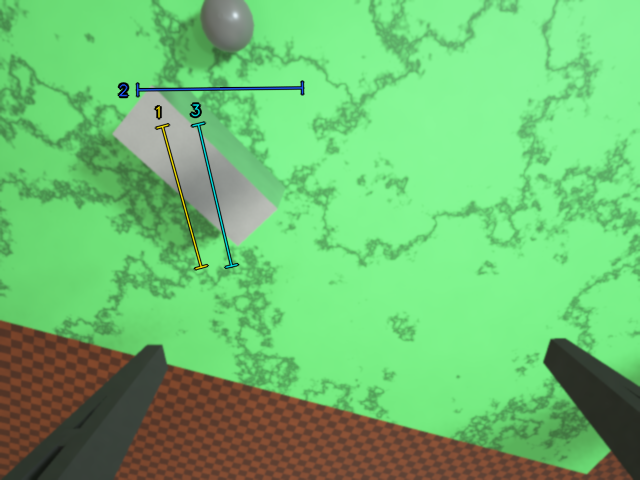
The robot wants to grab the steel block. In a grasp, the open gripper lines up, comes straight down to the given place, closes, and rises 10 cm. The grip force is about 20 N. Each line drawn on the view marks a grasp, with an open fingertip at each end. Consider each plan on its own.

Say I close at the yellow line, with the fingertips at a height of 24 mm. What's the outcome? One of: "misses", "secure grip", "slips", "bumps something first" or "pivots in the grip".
bumps something first

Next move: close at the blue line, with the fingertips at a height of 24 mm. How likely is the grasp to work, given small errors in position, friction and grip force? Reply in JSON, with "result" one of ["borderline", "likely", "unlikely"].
{"result": "unlikely"}
